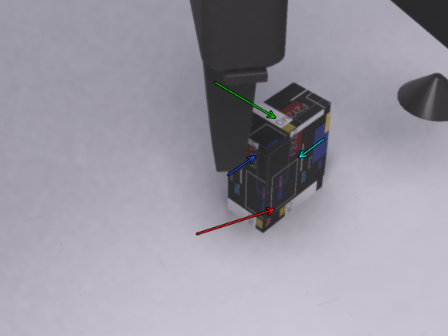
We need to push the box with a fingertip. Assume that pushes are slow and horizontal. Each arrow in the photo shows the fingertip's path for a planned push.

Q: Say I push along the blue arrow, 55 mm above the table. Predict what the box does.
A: It slides along with almost no turn.
